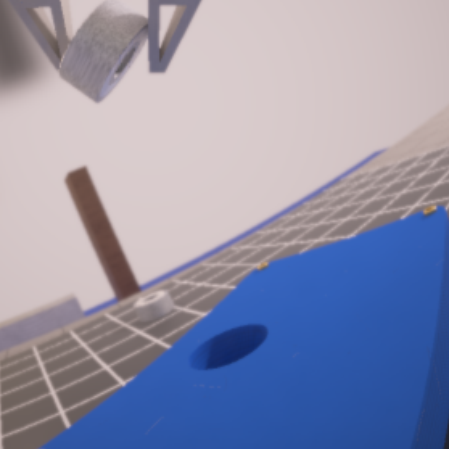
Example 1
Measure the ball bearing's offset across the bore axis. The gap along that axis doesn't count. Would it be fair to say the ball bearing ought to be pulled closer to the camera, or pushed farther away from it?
pushed

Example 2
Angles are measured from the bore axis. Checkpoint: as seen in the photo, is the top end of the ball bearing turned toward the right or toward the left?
left

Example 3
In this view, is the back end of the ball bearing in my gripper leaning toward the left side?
Yes

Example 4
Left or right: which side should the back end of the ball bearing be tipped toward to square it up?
Right

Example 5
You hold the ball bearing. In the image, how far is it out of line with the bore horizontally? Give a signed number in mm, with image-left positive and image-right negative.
-5 mm

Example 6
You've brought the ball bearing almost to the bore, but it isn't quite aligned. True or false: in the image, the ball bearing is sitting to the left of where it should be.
False

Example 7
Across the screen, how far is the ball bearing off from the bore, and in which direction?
5 mm to the right

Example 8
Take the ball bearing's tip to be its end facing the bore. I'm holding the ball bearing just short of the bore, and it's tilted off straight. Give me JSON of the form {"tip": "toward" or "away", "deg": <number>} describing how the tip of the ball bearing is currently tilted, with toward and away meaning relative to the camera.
{"tip": "away", "deg": 5}
